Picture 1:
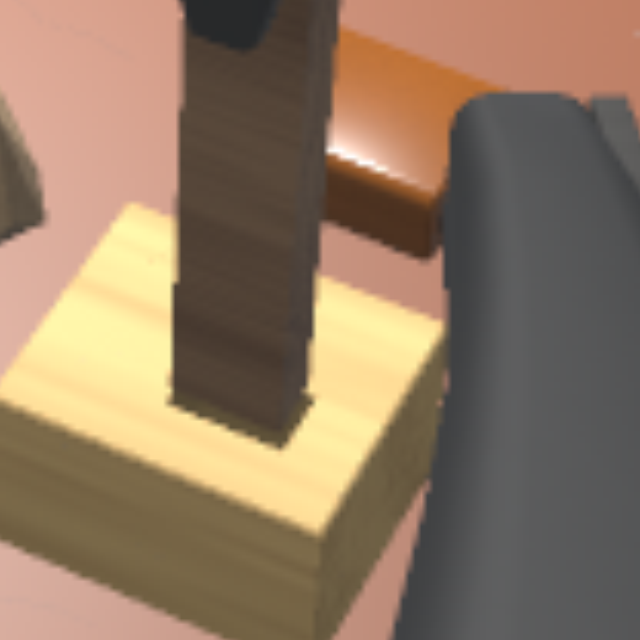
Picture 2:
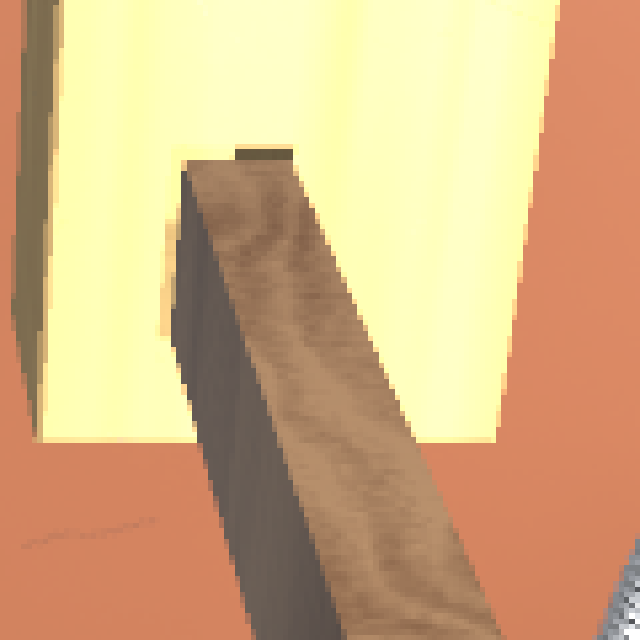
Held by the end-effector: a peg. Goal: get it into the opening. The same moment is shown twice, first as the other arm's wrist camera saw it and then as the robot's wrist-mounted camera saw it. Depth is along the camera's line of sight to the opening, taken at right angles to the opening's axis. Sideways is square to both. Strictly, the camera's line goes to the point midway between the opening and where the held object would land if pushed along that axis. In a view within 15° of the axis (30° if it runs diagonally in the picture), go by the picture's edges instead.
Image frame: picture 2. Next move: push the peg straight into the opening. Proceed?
Yes. It's lined up and straight, so guide it straight in.
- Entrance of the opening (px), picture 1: x=240, y=400
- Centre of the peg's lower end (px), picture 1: x=239, y=388
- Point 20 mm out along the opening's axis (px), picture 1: x=246, y=272
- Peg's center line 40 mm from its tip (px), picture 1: x=254, y=123
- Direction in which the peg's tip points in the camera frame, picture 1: [0.02, 0.71, 0.71]
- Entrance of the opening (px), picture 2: x=225, y=244
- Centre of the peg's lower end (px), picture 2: x=229, y=250
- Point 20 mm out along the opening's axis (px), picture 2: x=272, y=362
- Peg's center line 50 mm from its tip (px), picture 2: x=362, y=627
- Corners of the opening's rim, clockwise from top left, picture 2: x=171, y=145, x=295, y=145, x=276, y=338, x=157, y=338
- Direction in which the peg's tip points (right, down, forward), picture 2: [0.01, -0.51, 0.86]
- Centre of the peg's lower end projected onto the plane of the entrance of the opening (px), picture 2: x=225, y=240
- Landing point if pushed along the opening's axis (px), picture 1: x=238, y=399
